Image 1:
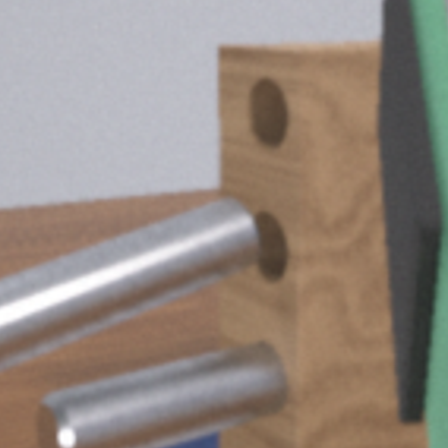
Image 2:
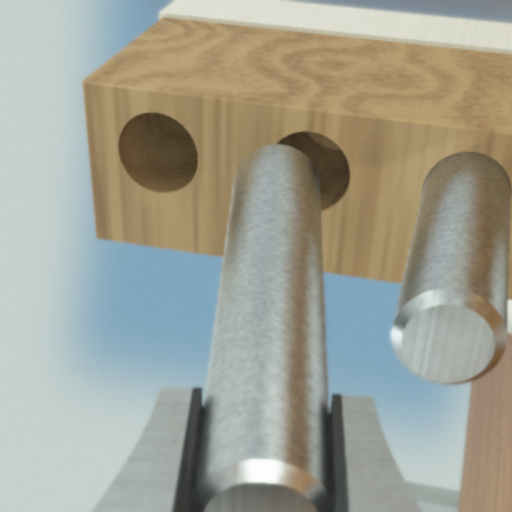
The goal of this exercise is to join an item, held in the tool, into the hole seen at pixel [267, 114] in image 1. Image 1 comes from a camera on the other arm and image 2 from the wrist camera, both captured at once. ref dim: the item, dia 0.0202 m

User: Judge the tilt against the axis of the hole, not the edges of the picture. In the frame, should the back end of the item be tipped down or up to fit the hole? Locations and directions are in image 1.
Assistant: up

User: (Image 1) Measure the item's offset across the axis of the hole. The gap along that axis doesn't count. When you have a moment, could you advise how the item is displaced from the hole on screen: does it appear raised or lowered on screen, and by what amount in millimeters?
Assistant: Lowered, 31.1 mm

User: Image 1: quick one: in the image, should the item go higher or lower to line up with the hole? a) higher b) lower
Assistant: a

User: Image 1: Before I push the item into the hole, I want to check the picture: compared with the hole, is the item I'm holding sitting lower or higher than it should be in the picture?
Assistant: lower

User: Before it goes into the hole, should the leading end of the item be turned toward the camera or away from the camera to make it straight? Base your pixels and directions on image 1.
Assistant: away

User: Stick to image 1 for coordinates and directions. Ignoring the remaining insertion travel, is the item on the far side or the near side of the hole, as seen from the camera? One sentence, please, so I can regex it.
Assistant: It is on the far side.
